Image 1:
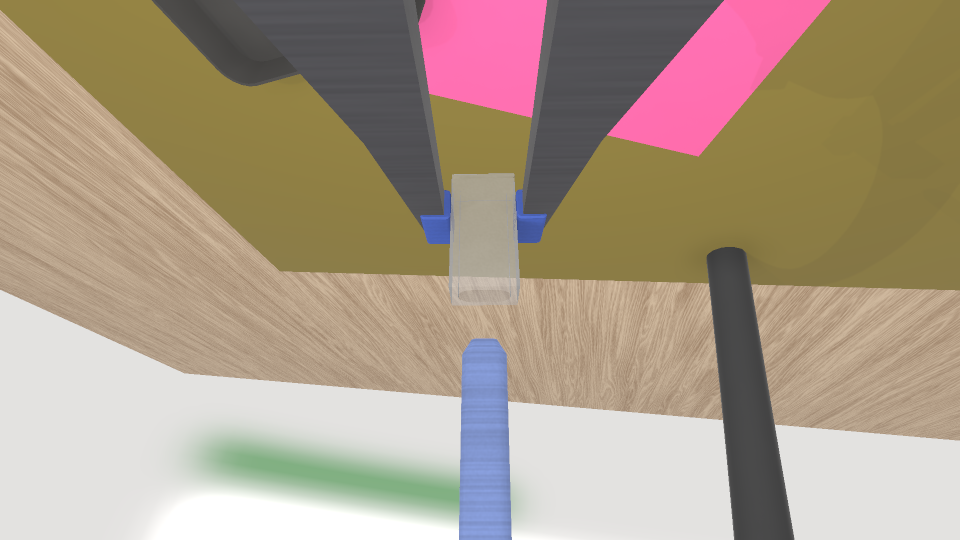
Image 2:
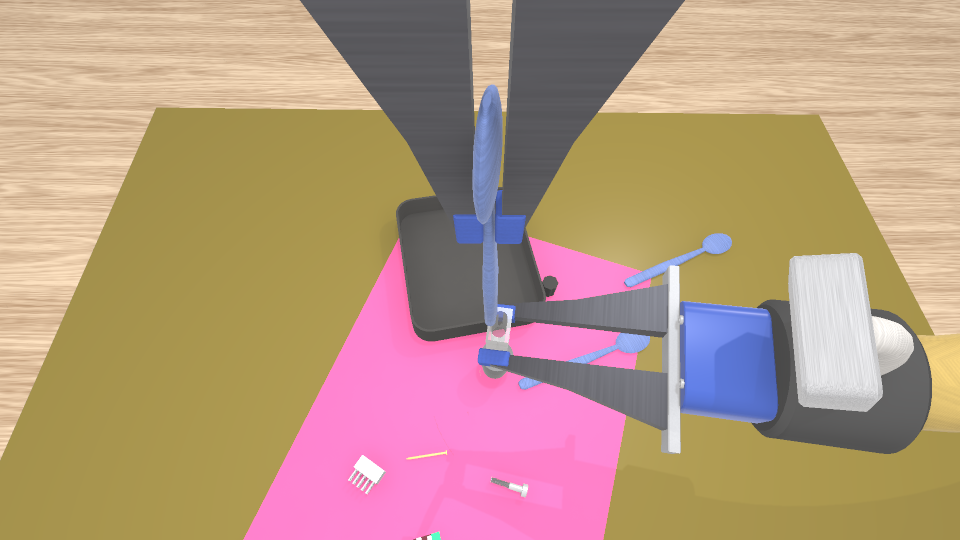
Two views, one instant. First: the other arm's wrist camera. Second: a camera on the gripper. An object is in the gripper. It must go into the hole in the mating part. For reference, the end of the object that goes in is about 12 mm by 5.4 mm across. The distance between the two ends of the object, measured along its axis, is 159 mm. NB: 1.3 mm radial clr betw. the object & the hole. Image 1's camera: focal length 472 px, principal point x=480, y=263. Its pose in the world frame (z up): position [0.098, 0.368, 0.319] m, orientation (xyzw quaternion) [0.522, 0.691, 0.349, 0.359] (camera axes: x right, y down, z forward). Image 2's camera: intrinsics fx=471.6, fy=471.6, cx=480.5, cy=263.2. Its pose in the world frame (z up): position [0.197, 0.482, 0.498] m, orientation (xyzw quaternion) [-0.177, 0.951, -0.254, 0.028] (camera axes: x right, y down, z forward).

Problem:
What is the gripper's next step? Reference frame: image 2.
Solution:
Move the object 4.5 mm to the right. Then guide it straight in.

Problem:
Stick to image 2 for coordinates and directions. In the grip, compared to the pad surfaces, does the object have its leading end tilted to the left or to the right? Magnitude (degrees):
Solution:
0.7° right

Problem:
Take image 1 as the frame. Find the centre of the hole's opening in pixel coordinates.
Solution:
x=484, y=296

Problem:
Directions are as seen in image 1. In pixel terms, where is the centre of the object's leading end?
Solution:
x=484, y=340

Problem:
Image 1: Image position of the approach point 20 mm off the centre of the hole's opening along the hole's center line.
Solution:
x=485, y=367

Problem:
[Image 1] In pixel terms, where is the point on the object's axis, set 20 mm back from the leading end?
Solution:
x=484, y=416

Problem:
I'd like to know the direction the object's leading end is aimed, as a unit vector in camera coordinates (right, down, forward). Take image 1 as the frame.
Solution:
[0.00, -0.88, 0.47]

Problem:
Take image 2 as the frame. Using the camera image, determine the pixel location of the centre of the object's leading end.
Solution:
x=491, y=317

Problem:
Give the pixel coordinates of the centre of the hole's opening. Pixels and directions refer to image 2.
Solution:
x=499, y=324

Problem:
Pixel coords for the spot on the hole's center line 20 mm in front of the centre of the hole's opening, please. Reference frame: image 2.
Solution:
x=500, y=313

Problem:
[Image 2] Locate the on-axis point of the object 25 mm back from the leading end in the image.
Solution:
x=490, y=302

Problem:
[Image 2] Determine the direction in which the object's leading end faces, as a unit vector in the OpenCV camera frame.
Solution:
[0.03, 0.38, 0.92]

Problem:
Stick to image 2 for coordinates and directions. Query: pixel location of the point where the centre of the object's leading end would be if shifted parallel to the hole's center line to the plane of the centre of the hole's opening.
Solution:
x=491, y=322

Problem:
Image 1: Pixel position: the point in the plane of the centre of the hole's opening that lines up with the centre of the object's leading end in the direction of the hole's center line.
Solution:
x=483, y=303

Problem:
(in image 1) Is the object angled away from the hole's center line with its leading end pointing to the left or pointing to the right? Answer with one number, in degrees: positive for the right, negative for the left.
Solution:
0.3
